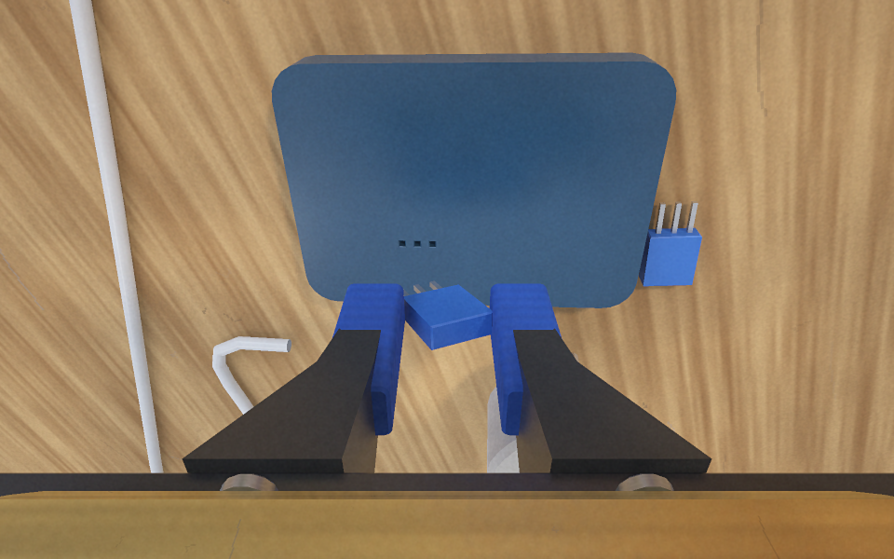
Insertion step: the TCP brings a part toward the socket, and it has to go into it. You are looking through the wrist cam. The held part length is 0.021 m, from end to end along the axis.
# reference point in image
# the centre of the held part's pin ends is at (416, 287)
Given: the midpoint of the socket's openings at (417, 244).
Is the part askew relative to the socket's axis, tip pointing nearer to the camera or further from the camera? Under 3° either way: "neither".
Further
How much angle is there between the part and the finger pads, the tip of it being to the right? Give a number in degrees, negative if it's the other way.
-25
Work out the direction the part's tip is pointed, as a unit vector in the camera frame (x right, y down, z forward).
[-0.42, -0.33, 0.84]
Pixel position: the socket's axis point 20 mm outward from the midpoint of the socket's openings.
(405, 293)
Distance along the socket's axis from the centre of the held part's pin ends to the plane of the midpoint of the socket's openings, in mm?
17.7 mm
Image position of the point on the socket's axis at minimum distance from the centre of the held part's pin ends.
(406, 286)
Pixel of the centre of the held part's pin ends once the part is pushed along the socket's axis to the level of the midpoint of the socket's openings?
(425, 244)
